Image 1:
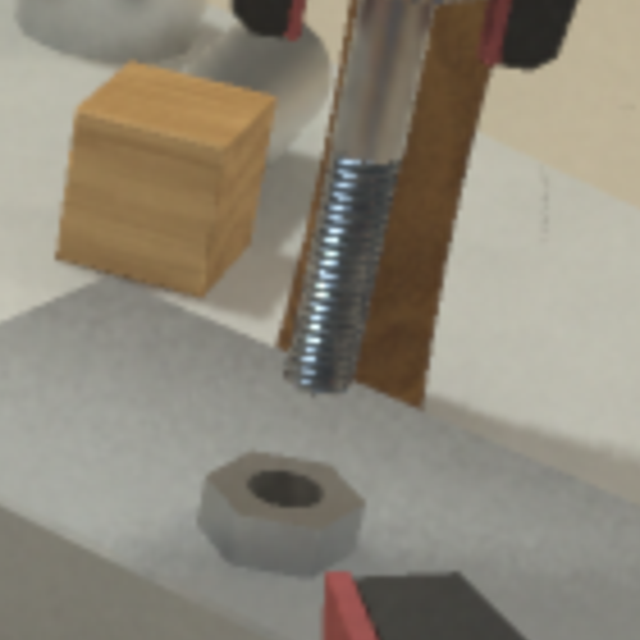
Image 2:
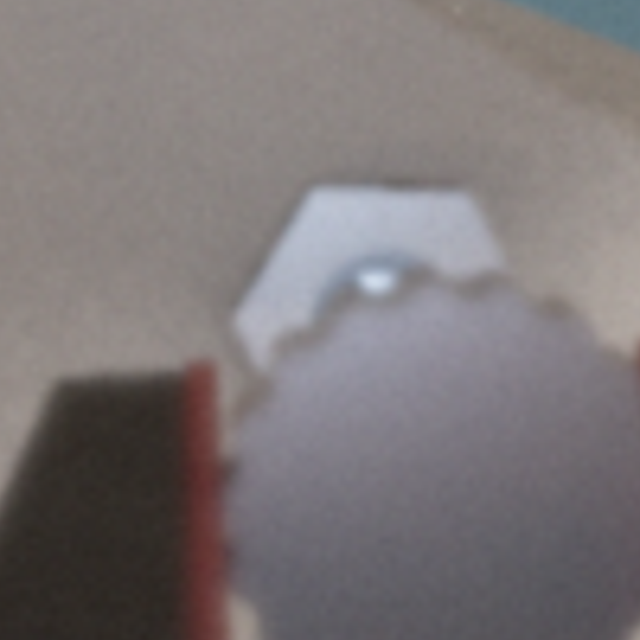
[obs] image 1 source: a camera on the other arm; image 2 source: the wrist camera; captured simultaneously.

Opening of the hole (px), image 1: (285, 489)
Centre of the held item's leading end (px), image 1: (318, 381)
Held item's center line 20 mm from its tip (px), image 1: (365, 154)
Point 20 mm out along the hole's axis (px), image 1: (329, 275)
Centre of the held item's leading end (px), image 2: (380, 342)
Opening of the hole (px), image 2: (385, 323)
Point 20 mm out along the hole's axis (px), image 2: (413, 389)
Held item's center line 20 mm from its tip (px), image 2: (411, 417)
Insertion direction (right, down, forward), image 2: [0.02, -0.25, 0.97]
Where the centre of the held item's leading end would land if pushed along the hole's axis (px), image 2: (367, 310)
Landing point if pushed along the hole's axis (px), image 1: (294, 494)

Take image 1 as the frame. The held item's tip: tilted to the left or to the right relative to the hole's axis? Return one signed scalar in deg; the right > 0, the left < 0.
0

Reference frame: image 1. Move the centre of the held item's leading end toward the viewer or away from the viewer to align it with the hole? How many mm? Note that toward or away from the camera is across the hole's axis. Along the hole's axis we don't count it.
0.6 mm away

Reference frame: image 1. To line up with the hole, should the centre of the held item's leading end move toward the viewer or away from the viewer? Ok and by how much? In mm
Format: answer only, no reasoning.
0.6 mm away

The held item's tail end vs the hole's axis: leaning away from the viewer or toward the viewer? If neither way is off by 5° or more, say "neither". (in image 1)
neither

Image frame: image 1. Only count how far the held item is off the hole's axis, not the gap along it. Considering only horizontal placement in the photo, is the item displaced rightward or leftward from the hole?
It's displaced rightward.

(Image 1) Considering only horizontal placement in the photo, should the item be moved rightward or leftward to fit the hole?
It should be moved leftward.
